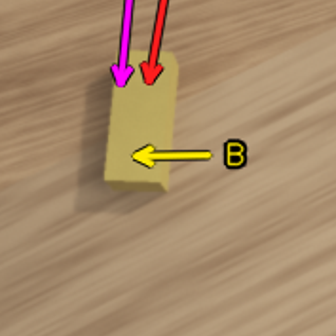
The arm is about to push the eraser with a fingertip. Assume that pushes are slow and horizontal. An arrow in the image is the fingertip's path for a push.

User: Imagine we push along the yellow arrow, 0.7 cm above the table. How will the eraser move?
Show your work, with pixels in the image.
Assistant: The push goes from (208, 155) to (136, 156).
In the image, it goes mostly left.
The center of mass is at (142, 121).
The push's line passes below the center of mass.
Pushing left, below the center of mass, turns it clockwise.
Answer: It slides, and turns clockwise by about 30° (seen from above).
